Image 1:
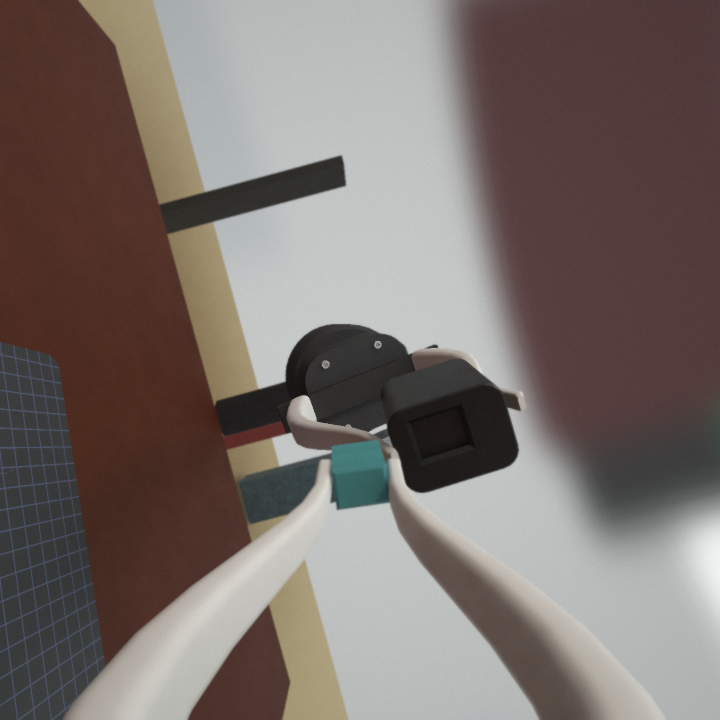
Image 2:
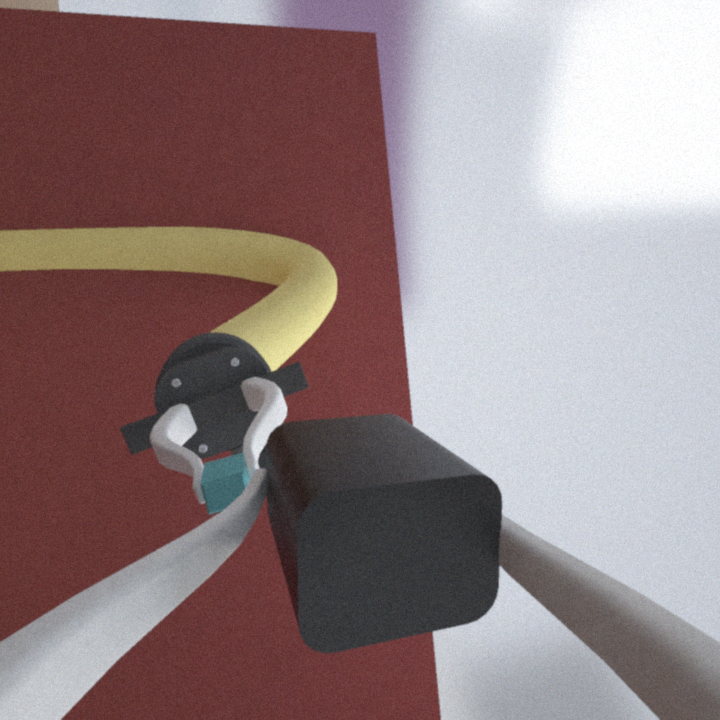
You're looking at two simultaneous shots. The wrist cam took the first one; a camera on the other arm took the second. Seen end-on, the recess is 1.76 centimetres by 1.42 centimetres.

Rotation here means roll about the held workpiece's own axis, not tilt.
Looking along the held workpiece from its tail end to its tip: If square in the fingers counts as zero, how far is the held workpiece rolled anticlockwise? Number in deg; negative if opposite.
7

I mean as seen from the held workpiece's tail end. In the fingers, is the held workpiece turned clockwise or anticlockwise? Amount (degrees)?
anticlockwise, 7°
